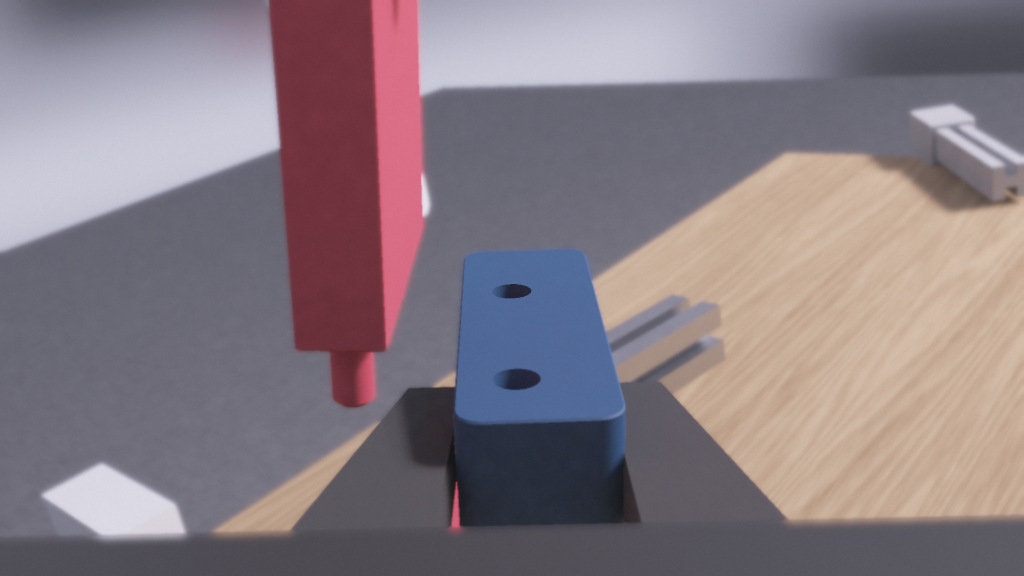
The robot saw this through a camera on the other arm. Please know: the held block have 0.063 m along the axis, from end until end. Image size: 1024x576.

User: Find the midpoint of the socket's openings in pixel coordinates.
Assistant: (513, 330)
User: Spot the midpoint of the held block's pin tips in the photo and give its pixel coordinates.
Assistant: (371, 345)
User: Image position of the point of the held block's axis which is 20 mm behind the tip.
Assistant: (363, 163)
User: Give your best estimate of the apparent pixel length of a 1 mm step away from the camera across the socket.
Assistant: 3.5
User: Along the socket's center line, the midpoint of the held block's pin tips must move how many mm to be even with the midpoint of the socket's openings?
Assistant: 2.2 mm
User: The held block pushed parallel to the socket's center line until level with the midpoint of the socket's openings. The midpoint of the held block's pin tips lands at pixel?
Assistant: (373, 364)
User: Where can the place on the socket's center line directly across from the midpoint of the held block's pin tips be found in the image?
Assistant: (513, 313)
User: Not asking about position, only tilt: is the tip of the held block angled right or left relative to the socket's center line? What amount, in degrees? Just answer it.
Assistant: 2° left
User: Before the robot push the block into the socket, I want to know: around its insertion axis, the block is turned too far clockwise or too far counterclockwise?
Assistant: Too far clockwise
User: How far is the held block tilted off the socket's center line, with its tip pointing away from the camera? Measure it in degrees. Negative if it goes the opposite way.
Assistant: 1
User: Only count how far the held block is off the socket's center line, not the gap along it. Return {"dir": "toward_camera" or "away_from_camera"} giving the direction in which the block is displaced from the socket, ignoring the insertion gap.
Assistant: {"dir": "toward_camera"}
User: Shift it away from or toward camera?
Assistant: Away
